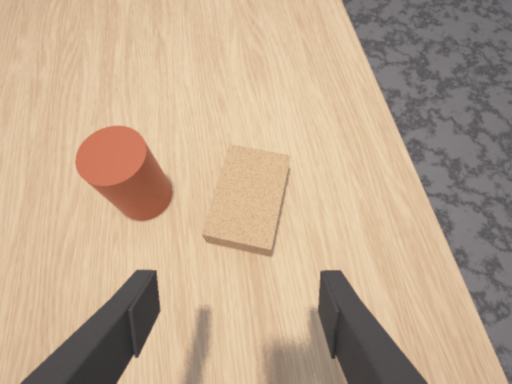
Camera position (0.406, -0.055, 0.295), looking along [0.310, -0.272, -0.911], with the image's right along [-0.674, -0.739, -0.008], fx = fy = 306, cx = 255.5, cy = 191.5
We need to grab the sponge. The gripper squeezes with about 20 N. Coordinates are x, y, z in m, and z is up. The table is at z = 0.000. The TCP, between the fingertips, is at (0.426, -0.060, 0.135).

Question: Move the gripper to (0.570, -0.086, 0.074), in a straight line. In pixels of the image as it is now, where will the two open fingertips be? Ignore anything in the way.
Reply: (107, 147) and (201, 147)

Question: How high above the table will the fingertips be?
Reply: 0.074 m

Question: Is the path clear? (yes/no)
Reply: no

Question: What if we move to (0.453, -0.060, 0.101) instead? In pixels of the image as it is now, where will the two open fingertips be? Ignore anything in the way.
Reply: (150, 264) and (277, 264)

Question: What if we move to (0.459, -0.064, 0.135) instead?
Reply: (130, 237) and (279, 237)

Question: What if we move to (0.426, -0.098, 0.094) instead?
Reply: (225, 258) and (346, 258)

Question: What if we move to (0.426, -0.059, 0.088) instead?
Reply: (179, 300) and (304, 301)
